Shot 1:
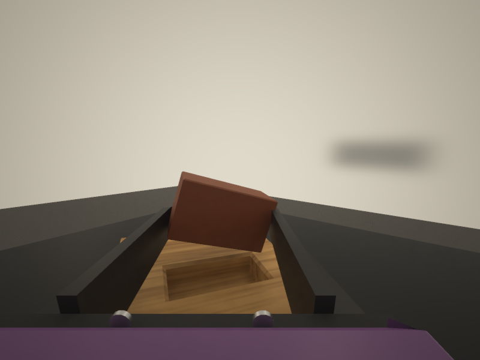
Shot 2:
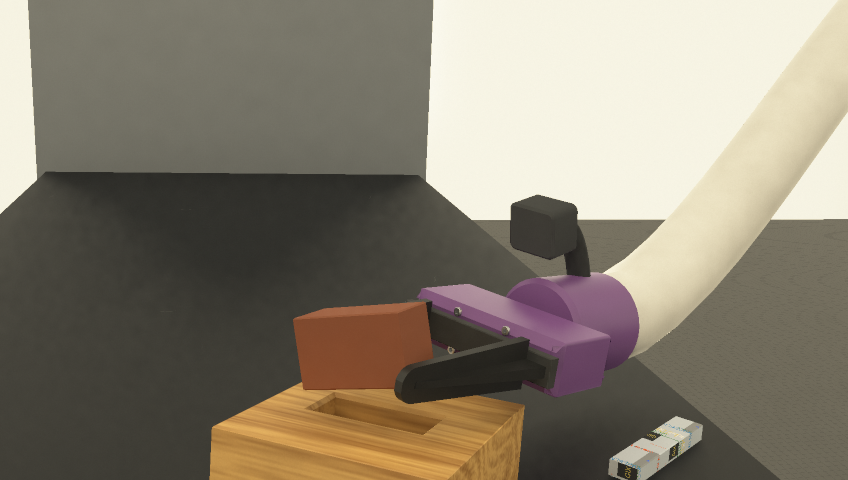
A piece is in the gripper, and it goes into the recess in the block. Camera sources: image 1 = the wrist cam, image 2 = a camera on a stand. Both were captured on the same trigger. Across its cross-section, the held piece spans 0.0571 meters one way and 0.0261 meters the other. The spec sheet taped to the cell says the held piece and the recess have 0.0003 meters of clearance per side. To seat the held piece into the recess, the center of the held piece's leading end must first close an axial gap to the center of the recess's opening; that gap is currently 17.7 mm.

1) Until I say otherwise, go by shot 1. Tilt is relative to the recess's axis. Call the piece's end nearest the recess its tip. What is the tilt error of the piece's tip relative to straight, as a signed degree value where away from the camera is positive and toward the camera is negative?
-4°
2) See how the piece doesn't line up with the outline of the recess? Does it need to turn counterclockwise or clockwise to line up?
counterclockwise
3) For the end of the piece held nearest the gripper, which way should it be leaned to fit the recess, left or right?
left
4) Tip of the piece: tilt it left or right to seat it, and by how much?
Right by 13°
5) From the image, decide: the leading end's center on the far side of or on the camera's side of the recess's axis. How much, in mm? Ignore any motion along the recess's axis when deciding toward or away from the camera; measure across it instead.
far side, 10 mm
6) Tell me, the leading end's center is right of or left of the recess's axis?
left
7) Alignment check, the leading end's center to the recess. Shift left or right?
right
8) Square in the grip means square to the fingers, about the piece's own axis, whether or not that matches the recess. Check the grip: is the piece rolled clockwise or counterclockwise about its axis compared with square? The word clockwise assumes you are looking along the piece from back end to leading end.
counterclockwise
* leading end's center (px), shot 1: [213, 237]
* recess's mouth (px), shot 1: [217, 271]
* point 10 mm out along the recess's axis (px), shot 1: [218, 256]
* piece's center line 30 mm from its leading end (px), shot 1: [226, 192]
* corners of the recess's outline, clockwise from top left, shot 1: [165, 266], [250, 253], [269, 276], [169, 298]
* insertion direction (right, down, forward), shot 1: [-0.08, 0.98, 0.21]
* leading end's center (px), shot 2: [369, 382]
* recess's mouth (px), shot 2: [376, 412]
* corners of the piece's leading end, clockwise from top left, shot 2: [305, 390], [334, 377], [433, 374], [407, 388]
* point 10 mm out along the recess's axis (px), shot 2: [377, 392]
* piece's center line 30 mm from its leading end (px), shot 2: [360, 319]
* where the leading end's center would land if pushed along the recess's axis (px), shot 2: [366, 418]
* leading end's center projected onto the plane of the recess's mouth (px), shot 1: [212, 261]
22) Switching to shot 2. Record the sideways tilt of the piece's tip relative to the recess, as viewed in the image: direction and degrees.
Right, 12°
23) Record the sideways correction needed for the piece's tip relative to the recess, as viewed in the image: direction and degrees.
Left, 12°
